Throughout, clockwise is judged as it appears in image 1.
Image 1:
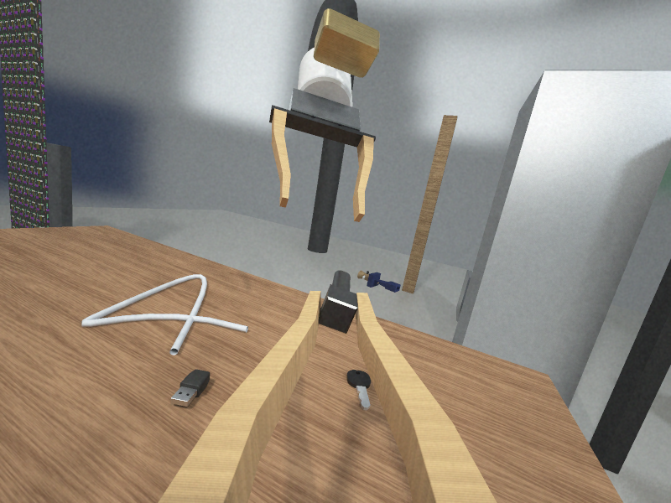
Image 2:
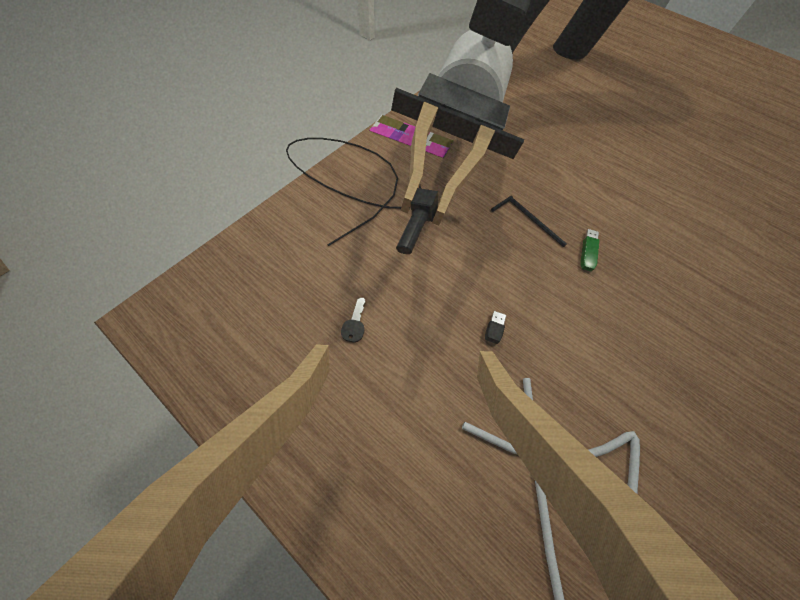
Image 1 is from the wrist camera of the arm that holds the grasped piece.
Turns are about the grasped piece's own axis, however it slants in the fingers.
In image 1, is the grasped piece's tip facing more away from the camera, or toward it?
Away
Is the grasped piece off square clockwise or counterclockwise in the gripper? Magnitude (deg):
Clockwise, 18 degrees
